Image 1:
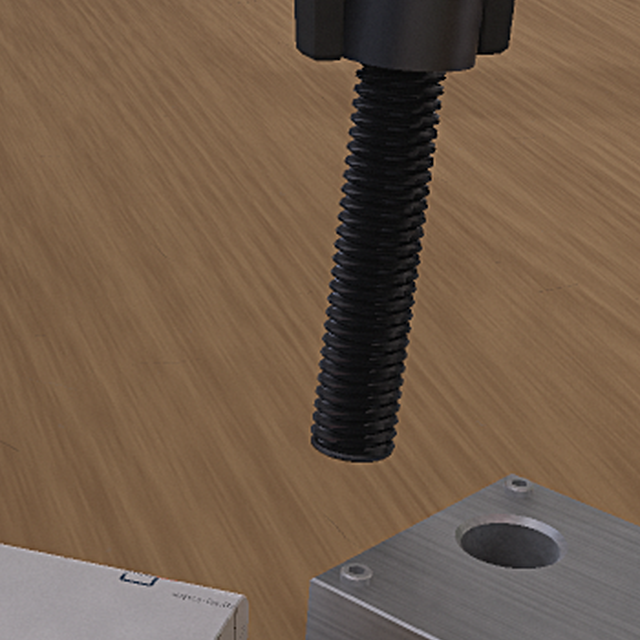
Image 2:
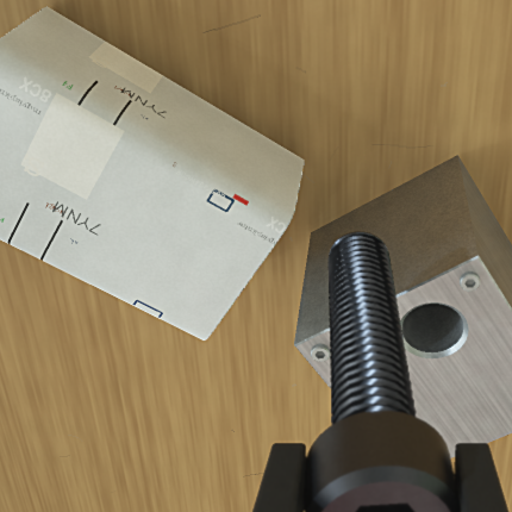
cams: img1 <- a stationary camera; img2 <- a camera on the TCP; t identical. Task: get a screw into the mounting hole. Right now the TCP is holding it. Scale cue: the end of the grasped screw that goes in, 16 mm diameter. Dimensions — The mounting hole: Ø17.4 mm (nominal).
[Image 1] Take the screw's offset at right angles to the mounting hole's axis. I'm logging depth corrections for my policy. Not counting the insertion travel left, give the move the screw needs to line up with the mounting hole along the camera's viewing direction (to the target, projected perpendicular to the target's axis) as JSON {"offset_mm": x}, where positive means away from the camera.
{"offset_mm": -17.5}
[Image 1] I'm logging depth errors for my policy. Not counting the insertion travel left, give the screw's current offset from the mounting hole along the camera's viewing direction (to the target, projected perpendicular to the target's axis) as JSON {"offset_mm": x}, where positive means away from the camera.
{"offset_mm": 17.5}
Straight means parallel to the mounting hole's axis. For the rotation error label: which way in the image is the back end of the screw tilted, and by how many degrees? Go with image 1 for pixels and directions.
Right, 2°
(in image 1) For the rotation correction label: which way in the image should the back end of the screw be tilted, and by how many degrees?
Left, 2°
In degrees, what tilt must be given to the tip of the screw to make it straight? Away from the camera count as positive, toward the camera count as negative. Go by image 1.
+5°
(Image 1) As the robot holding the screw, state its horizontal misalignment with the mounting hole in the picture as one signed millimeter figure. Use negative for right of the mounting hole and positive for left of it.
+30.2 mm
